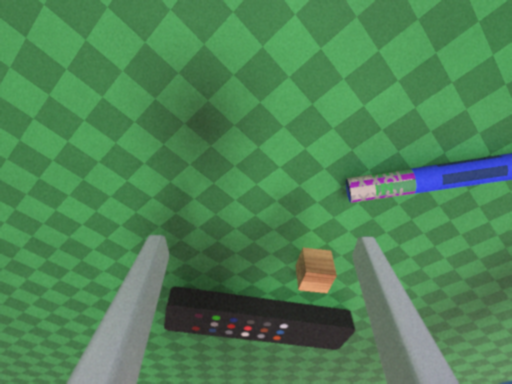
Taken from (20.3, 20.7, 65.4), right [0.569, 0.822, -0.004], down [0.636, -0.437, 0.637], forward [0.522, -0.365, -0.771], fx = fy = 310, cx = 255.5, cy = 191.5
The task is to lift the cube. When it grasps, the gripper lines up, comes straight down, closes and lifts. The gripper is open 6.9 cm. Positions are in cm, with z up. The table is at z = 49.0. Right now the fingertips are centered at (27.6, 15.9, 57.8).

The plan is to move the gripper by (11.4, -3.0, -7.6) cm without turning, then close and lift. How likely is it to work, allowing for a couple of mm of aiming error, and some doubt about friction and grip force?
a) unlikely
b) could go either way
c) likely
c
